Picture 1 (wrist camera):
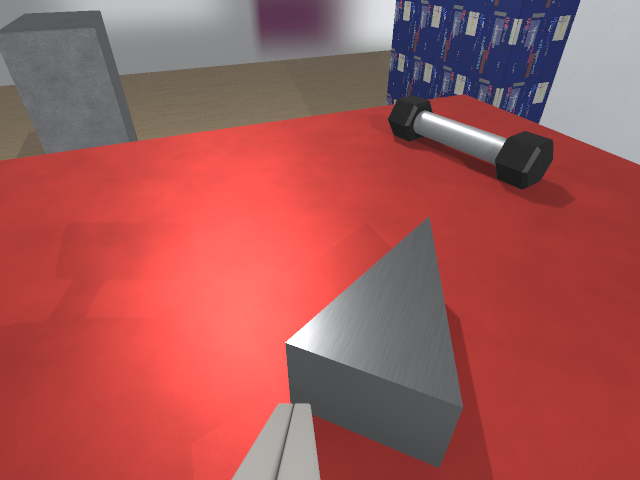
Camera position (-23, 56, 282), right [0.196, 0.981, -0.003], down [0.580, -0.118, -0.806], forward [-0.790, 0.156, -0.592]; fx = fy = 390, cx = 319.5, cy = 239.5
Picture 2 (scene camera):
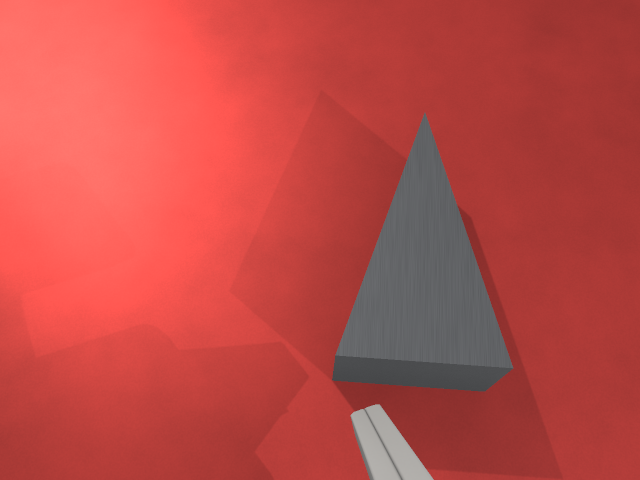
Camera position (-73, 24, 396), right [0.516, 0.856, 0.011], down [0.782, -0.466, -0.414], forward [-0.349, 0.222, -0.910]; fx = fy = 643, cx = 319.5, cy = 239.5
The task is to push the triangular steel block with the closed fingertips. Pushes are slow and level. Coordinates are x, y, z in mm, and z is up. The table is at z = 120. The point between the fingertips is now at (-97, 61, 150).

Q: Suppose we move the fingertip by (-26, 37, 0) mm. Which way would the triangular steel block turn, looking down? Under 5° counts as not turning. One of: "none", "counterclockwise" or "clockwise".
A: none

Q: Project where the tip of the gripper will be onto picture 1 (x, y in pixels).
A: (372, 343)

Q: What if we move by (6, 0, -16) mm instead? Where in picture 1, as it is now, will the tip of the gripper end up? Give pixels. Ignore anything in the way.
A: (298, 457)

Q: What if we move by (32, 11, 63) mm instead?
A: (359, 390)
